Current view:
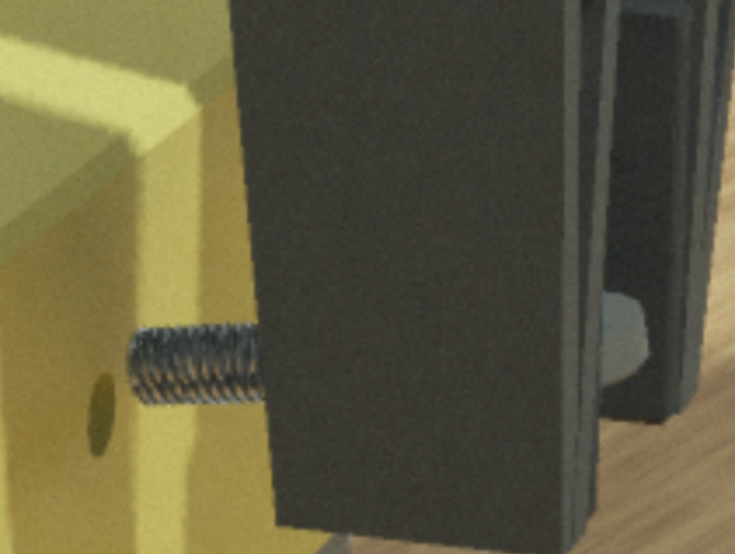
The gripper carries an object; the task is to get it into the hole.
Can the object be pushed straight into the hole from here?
Not yet. Tilt the object's rear end 7 degrees down in the image and 10 degrees away from the camera, pivoting on its tip. Move the object 3 mm down in the image. Then slide it straight in.
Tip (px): [142, 366]
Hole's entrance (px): [101, 414]
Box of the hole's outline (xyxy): [87, 370, 115, 458]
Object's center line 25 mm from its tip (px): [617, 349]
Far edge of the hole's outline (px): [114, 415]
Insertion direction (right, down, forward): [-0.96, -0.07, 0.28]
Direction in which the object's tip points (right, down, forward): [-0.91, 0.09, 0.41]
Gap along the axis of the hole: 2 mm
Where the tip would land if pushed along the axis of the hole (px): [109, 362]
